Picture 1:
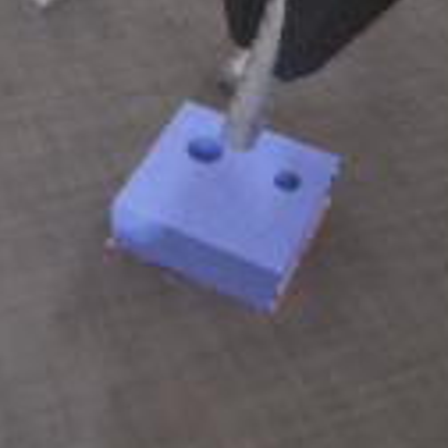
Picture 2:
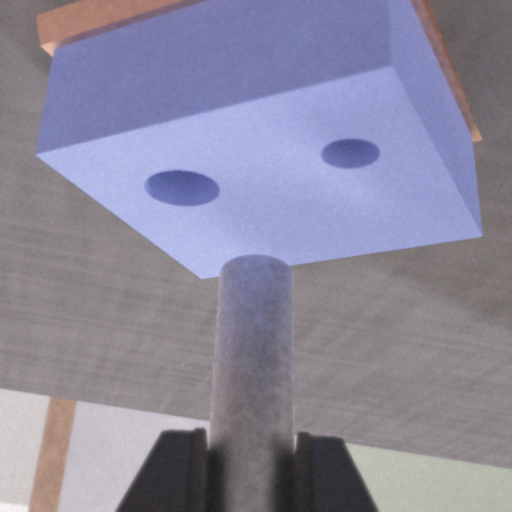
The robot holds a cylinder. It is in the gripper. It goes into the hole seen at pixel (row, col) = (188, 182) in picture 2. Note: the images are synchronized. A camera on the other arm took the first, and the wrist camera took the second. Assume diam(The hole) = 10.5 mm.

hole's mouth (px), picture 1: [205, 149]
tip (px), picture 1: [237, 138]
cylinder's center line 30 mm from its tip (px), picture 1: [277, 35]
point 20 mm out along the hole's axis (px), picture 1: [214, 93]
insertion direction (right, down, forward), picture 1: [-0.01, 0.59, 0.81]
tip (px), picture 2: [256, 275]
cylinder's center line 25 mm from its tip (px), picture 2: [250, 464]
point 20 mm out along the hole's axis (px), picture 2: [171, 328]
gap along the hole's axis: 12.5 mm
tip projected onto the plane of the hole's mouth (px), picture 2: [259, 190]
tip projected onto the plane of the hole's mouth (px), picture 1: [230, 172]
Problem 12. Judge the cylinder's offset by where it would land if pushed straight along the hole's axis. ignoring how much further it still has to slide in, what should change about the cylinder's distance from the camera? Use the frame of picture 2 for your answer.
make it farther
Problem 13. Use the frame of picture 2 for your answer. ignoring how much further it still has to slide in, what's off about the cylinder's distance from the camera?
it's too close
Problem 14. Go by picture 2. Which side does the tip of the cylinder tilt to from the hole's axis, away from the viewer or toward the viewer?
away
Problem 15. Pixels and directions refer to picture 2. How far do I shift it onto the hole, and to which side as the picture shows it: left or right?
10.5 mm to the left
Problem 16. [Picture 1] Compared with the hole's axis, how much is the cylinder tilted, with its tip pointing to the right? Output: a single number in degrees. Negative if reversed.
-8
